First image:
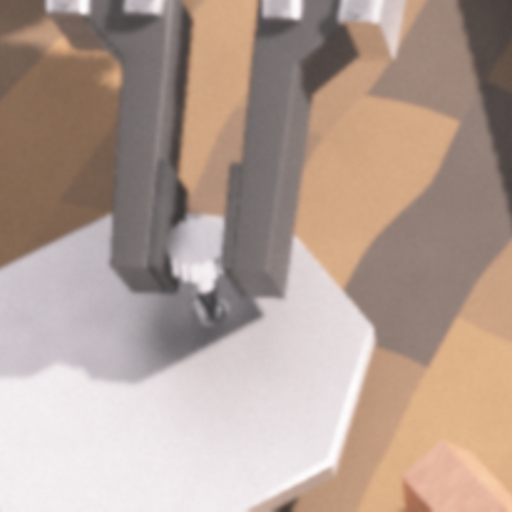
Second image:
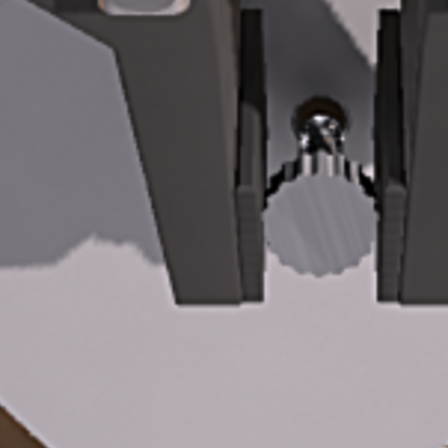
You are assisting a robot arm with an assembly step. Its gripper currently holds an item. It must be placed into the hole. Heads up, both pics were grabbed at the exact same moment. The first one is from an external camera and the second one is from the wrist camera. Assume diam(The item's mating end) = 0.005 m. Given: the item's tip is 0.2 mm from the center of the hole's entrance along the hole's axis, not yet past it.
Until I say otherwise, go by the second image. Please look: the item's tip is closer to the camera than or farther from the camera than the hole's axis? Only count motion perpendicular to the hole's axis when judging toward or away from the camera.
Farther
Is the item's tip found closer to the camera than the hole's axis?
No
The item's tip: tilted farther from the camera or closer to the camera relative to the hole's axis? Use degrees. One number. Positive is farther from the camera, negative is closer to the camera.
0.0
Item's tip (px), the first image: [208, 315]
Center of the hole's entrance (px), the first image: [210, 310]
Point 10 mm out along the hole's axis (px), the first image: [204, 275]
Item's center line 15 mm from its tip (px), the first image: [200, 262]
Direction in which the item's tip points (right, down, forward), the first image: [0.04, 0.75, 0.66]
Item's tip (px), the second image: [320, 135]
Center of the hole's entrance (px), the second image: [321, 122]
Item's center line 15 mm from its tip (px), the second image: [320, 198]
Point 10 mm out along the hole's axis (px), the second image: [321, 162]
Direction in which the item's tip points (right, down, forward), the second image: [0.00, -0.48, 0.88]
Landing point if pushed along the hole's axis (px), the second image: [320, 134]
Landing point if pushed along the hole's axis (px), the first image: [208, 316]
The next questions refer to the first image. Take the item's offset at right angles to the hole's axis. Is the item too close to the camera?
Yes.
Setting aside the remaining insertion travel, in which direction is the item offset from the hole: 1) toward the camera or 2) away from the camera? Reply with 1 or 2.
1
